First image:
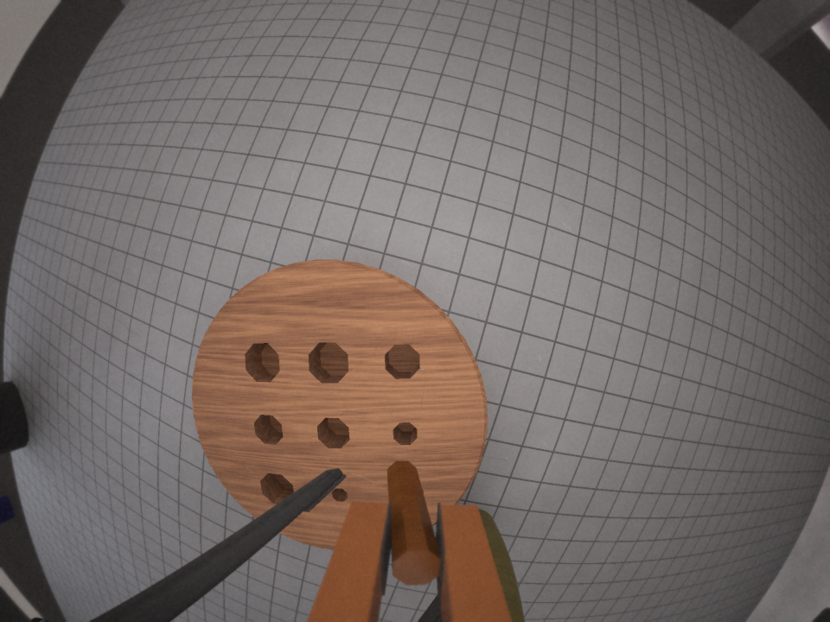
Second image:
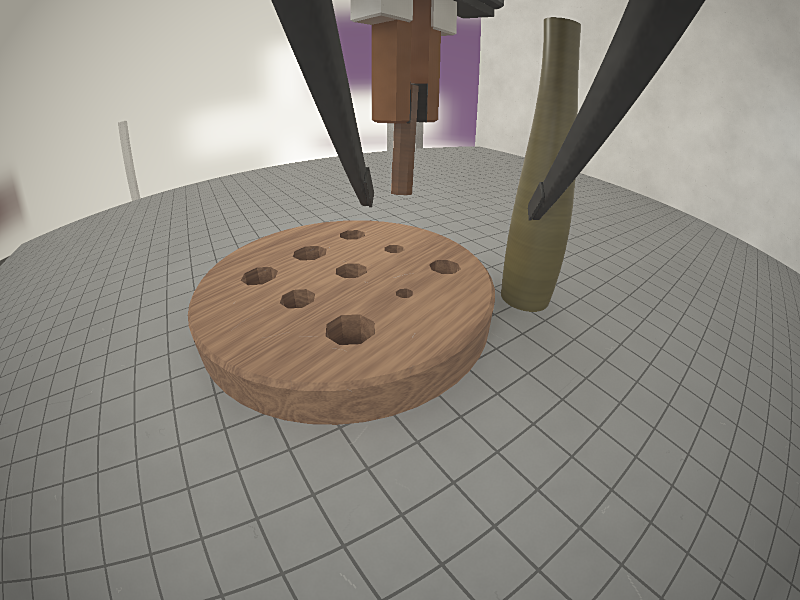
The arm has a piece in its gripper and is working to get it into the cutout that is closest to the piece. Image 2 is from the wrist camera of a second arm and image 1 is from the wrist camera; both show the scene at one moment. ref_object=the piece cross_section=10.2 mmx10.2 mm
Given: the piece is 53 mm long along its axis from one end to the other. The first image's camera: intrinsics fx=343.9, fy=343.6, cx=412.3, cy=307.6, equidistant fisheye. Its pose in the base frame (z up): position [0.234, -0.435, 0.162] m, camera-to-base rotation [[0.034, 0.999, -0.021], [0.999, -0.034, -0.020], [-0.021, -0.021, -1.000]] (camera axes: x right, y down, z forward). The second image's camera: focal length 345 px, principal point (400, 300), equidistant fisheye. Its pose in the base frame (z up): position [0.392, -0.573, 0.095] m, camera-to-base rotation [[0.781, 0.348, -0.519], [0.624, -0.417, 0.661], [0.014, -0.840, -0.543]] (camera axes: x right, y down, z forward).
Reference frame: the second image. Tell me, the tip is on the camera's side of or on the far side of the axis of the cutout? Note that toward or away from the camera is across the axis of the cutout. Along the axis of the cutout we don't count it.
Camera's side

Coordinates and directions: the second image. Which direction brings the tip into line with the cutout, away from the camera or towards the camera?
Away

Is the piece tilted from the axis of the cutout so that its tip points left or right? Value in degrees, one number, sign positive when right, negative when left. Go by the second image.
-2

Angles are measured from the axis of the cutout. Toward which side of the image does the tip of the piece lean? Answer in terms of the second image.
Left

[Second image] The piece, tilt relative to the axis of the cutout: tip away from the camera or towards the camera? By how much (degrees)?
6° towards

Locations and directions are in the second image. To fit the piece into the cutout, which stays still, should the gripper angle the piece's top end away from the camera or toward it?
Angle the top end 6 degrees toward the camera.

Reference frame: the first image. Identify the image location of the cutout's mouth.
(405, 433)

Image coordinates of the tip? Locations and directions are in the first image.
(402, 473)

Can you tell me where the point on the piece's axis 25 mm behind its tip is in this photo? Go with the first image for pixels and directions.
(407, 507)

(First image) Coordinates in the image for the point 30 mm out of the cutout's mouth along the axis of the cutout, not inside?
(401, 461)

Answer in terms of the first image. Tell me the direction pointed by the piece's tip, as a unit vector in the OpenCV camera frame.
[-0.09, 0.07, 0.99]

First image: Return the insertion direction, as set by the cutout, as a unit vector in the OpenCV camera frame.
[0.02, 0.02, 1.00]

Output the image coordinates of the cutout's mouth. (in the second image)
(394, 248)

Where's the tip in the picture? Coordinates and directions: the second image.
(401, 193)

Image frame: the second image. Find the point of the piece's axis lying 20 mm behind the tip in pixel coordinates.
(403, 153)

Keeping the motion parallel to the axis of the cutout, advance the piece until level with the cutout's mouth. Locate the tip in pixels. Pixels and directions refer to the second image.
(400, 250)

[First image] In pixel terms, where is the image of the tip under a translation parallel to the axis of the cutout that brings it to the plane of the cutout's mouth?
(405, 442)
